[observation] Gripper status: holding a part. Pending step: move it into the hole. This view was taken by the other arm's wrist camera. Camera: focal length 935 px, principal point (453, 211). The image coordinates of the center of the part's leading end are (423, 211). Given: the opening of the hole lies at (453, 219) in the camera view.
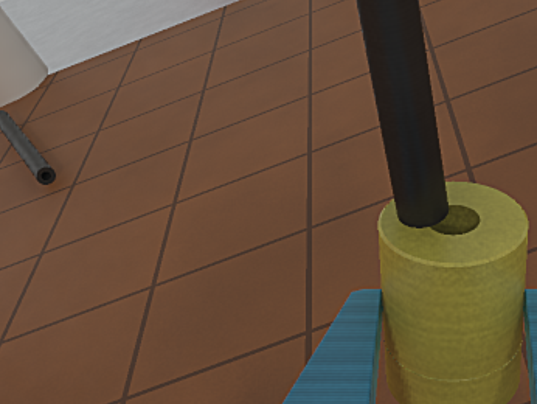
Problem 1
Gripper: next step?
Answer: Tilt the part's rear end 6° to the right and 5° away from the viewer, pivoting on its tip. Move the part 4 mm to the right and 1 mm toward the viewer. Then push it straight in.
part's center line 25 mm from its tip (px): (395, 49)
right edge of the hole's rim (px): (480, 219)
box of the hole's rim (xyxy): [426, 204, 480, 234]
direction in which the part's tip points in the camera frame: [0.11, 0.77, 0.63]
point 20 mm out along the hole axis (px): (453, 85)
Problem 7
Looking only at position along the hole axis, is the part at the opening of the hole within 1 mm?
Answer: yes
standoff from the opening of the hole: 1 mm
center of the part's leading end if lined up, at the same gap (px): (453, 215)
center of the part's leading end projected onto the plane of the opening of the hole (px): (423, 214)
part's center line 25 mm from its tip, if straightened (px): (419, 39)
